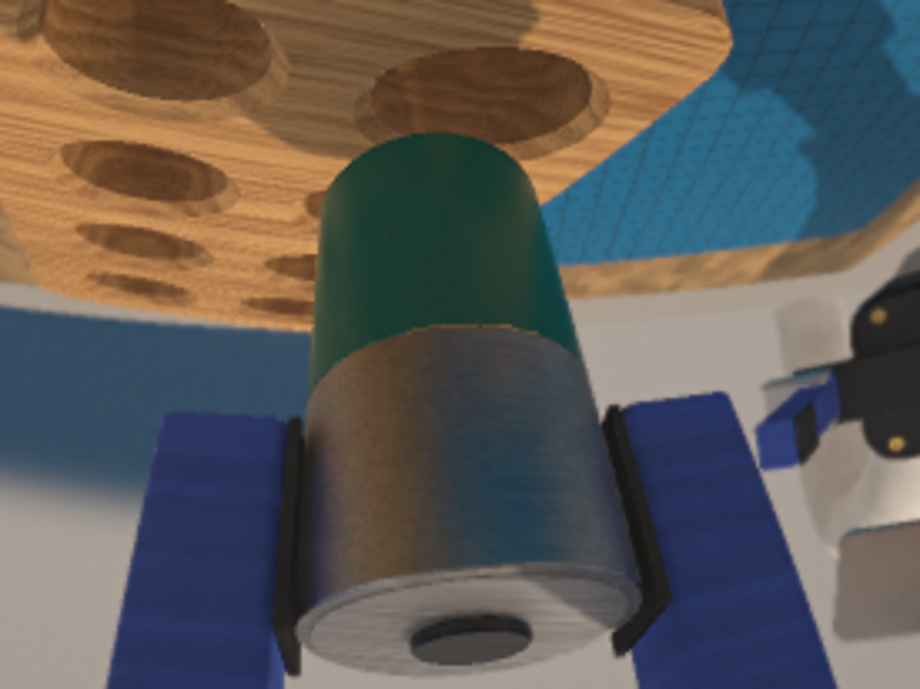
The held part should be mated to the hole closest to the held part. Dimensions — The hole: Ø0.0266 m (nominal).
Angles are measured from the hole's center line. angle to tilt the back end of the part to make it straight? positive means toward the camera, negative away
-30°
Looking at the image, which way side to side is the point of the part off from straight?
Left
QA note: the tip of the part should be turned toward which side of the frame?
Right
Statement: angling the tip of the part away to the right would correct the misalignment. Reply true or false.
true
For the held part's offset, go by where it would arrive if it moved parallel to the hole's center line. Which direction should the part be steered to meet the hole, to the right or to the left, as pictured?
It should be steered to the right.
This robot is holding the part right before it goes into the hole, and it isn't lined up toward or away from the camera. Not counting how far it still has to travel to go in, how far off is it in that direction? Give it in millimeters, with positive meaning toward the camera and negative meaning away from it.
-6 mm
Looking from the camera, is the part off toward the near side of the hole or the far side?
Far side
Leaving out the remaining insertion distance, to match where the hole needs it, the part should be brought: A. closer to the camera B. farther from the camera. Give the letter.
A
